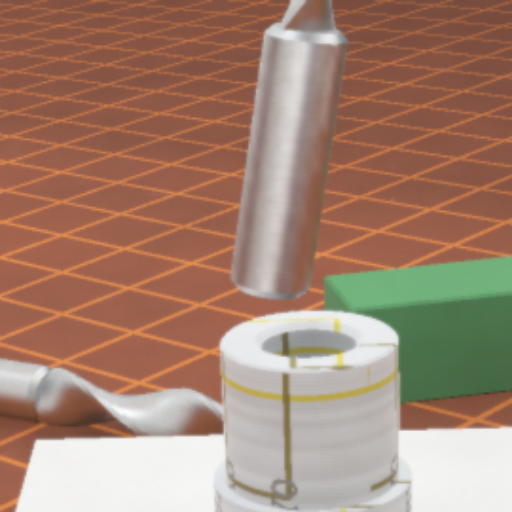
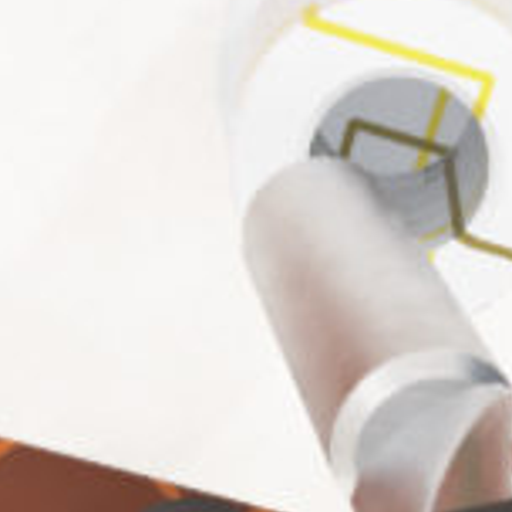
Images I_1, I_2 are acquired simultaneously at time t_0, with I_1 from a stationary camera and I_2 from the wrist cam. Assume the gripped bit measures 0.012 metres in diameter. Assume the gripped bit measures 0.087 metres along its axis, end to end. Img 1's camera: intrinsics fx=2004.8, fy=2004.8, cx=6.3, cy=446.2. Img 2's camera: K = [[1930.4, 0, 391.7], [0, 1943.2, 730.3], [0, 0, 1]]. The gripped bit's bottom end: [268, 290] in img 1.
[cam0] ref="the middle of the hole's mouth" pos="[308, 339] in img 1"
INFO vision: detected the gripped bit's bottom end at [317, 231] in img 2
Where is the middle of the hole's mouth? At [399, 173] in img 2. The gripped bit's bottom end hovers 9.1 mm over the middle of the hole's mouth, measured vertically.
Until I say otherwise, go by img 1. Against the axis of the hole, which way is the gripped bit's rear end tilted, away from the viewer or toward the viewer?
away

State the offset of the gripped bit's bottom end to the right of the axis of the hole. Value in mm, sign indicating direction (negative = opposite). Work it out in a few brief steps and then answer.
Leading end at [268, 290], hole at [308, 339]
Gap along the axis ≈ 9.1 mm
Pushed straight in, it lands at [270, 347]
Its miss has a component of 38.3 px to the left
Scale that way ≈ 6.63 px/mm
Offset = 38.3 / 6.63 = 5.8 mm
Answer: -5.8

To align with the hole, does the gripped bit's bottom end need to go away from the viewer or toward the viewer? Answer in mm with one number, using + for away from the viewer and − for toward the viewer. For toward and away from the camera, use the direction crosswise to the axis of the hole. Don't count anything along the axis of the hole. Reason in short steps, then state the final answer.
Img 1: leading end at [268, 290], hole at [308, 339]
Img 2: leading end at [317, 231], hole at [399, 173]
Let g be the gap along the axis, d the offset away from img 1's camera, and s the offset to the right in img 1
s ≈ -5.8 mm
In img 1 it looks 7.5 mm out along the axis: 0.94 g + 0.34 d = 7.5
In img 2 it looks 3.6 mm out along the axis: 0.32 g - 0.87 d + 0.36 s = 3.6
Solving: g = 9.1 mm, d = -3.2 mm
Answer: 3.2

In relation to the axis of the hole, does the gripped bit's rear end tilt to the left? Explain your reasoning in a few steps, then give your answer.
Leading end at [268, 290]
30 mm back along its center line: [298, 91]
If it were straight, that would be at [262, 92]
The difference has a component of 35.5 px to the right
At about 6.98 px/mm, that's 35.5 / 6.98 = 5.1 mm
Its rear end leans asin(5.1 / 30) = 10° that way, so its leading end points to the left
Answer: no
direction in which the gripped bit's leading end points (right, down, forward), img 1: [-0.10, 0.94, 0.34]
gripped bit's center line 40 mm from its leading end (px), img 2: [437, 461]
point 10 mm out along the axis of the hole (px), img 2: [403, 218]
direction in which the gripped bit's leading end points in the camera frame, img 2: [-0.21, -0.54, 0.81]
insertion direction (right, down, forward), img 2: [-0.03, -0.57, 0.82]
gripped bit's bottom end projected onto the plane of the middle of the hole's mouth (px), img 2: [317, 190]
